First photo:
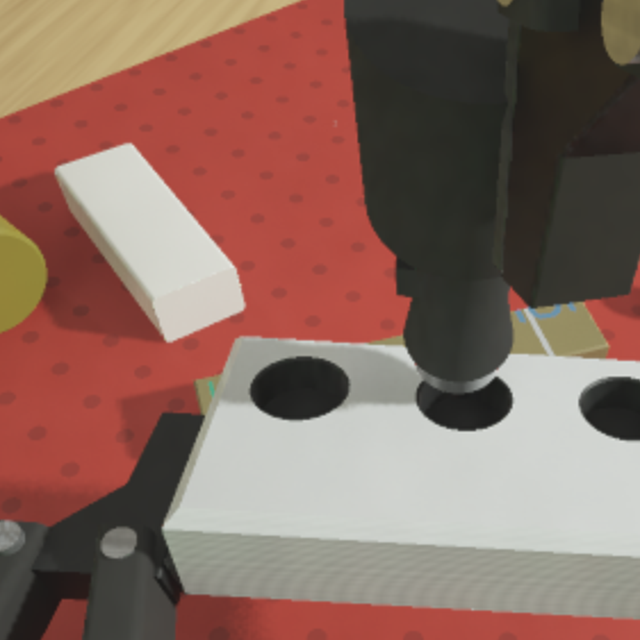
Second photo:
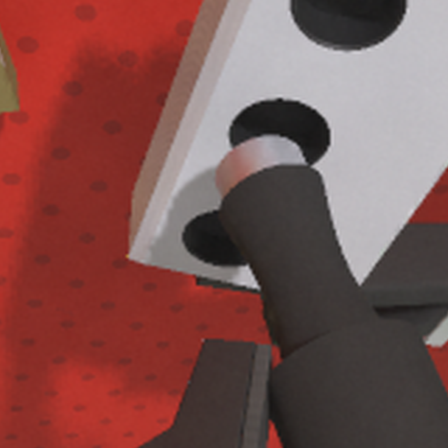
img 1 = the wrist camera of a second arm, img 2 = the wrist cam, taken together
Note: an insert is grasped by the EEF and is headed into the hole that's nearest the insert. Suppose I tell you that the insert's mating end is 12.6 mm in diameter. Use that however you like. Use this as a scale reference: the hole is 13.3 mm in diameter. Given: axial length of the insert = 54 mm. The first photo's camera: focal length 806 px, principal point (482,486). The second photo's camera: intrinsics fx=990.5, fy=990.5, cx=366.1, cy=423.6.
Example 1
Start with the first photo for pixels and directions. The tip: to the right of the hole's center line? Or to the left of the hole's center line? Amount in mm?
left, 1.3 mm

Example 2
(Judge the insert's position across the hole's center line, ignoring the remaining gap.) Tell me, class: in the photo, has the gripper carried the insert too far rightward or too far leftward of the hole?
It has carried it too far leftward.

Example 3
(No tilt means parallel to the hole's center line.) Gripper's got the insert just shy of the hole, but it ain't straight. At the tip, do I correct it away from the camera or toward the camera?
Toward

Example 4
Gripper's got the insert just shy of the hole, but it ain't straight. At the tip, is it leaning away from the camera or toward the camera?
Away

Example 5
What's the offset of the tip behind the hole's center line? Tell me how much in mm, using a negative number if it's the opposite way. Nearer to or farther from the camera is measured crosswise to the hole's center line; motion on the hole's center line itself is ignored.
2.9

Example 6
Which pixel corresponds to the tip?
(457,357)

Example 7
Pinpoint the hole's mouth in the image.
(464,397)

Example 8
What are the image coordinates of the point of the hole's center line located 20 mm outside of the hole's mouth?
(470,278)

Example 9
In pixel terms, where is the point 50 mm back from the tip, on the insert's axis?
(474,49)

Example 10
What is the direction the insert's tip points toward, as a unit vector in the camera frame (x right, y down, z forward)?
[-0.06, 0.38, 0.92]

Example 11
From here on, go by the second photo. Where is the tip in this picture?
(257,165)

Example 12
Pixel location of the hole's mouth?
(280,137)

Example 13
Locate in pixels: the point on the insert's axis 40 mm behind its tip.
(364,420)

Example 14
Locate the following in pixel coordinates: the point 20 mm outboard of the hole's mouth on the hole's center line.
(281,251)

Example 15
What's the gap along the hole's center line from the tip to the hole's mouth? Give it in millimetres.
5.0 mm

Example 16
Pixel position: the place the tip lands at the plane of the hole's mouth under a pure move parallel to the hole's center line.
(257,138)

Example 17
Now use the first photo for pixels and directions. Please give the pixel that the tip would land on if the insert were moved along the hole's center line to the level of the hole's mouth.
(456,383)
